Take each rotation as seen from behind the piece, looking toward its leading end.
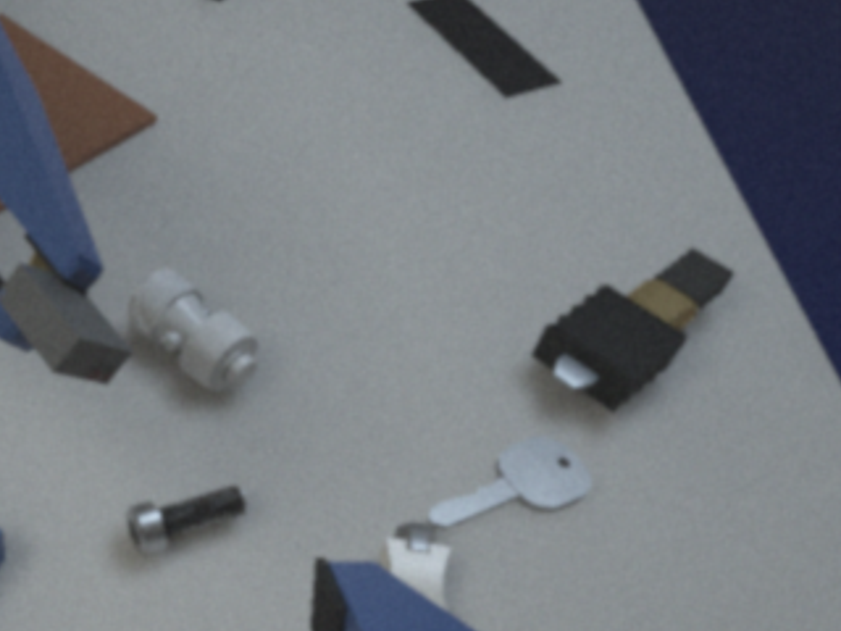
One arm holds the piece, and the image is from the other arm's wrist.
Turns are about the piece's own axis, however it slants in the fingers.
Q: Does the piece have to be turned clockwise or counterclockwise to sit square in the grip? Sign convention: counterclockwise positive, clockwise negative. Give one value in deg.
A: 9
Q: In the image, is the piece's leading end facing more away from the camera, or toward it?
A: Toward
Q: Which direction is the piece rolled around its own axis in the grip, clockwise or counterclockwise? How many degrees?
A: 9° clockwise
